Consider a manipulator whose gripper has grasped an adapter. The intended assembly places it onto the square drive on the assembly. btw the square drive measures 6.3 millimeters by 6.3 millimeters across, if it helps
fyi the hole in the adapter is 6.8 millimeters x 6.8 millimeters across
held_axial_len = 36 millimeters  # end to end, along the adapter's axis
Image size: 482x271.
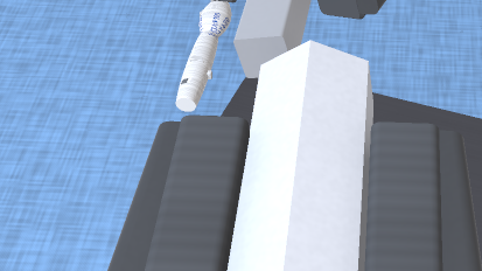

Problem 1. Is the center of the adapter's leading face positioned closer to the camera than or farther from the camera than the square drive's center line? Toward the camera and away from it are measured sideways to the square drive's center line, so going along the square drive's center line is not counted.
closer
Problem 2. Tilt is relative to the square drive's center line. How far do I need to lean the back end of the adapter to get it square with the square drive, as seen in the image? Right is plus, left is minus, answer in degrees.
-4°
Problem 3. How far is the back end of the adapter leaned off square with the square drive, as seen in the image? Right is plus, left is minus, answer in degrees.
4°
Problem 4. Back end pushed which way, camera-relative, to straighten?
Toward the camera.
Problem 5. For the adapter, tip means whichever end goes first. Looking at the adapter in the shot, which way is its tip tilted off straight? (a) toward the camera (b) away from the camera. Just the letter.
a
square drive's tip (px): [264, 57]
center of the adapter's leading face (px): [318, 83]
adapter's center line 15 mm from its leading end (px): [307, 185]
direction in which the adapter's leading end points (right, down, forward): [0.04, -0.69, 0.72]
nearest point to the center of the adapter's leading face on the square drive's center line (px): [255, 90]
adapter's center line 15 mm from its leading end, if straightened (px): [299, 181]
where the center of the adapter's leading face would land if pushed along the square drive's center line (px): [325, 50]
